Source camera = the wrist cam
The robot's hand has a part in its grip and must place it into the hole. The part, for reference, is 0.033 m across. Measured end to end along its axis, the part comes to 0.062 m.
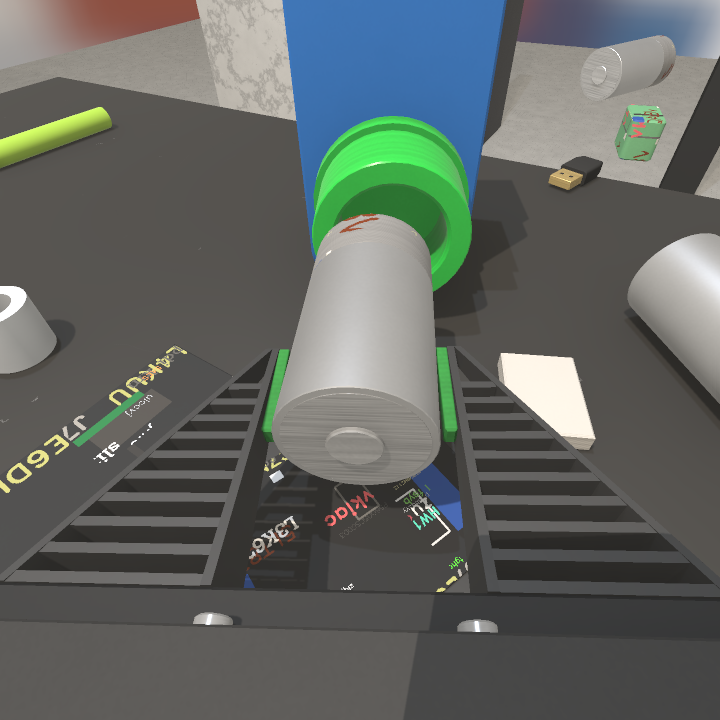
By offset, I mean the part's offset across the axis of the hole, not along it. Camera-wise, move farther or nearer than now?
Farther

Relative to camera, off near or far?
Near

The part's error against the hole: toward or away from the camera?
Toward

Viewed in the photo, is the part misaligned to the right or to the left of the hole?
Left

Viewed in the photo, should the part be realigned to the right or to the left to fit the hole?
Right

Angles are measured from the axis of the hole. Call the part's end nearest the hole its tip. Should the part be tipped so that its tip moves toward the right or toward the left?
Its tip should move toward the left.
